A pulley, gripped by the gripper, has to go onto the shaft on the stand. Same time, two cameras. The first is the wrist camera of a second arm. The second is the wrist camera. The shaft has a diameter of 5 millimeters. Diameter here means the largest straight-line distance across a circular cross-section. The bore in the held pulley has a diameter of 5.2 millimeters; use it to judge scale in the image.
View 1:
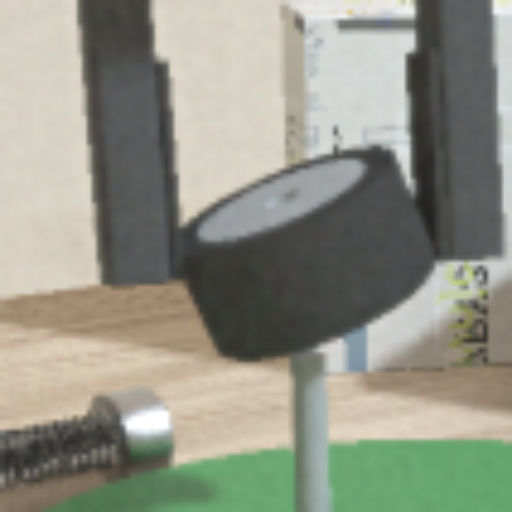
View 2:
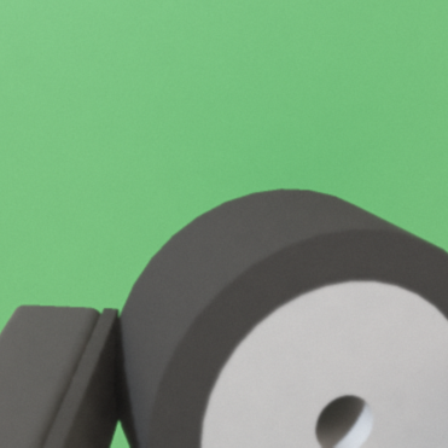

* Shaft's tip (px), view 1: (308, 355)
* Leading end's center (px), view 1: (327, 305)
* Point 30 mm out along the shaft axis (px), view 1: (302, 138)
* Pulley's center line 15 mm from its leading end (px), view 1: (284, 207)
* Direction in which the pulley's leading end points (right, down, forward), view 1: [0.36, 0.85, 0.37]
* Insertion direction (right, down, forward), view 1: [0.01, 0.95, 0.31]
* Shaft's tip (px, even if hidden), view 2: (299, 332)
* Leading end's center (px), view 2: (273, 349)
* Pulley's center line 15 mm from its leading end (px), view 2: (338, 417)
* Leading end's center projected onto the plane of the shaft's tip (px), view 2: (274, 324)
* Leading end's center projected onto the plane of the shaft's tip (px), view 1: (328, 354)
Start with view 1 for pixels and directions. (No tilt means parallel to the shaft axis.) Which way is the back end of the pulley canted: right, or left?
It's canted left.
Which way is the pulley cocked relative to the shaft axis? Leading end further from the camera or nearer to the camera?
Further
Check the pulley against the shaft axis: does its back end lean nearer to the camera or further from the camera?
Nearer
